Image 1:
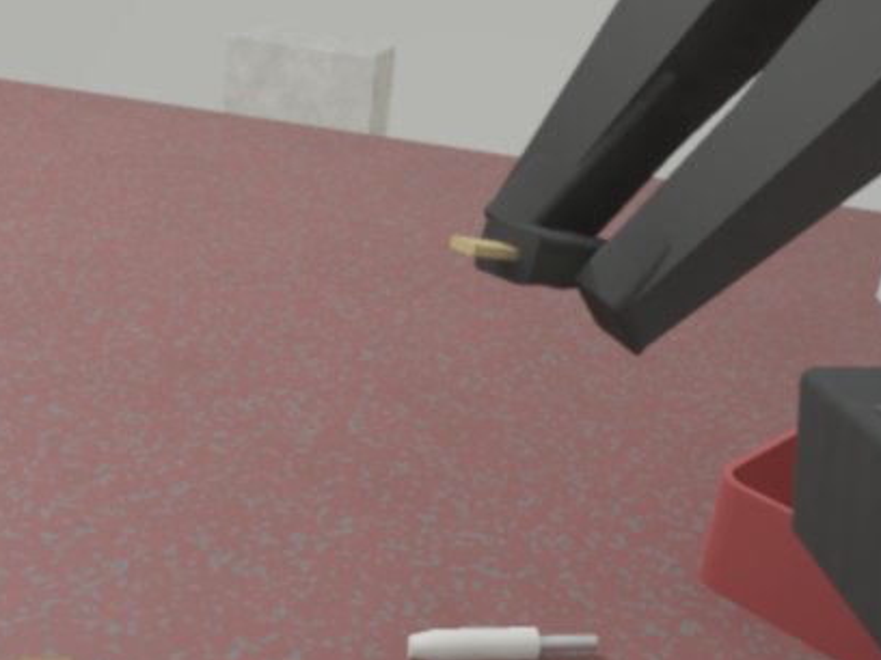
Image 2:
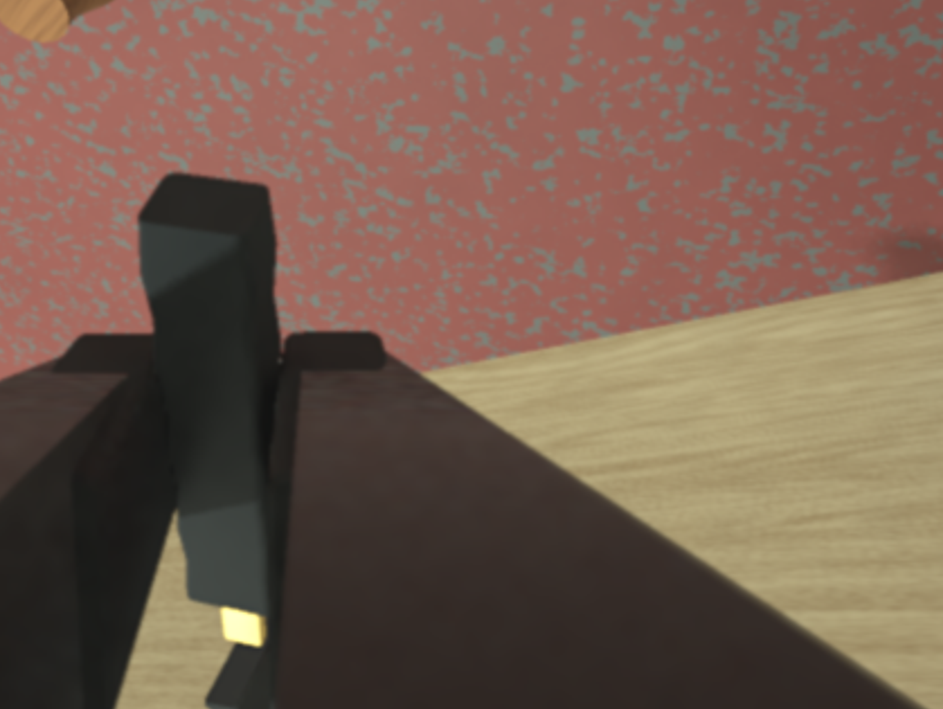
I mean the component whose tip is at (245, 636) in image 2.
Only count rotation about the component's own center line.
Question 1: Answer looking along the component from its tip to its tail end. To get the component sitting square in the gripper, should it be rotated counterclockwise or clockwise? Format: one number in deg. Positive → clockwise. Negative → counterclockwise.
15
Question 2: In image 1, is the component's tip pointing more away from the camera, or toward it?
toward
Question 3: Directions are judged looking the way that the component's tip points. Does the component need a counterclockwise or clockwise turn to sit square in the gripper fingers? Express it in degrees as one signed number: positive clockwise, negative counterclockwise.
-15
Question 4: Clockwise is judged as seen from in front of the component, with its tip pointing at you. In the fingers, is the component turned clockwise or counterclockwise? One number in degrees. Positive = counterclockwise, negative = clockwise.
15
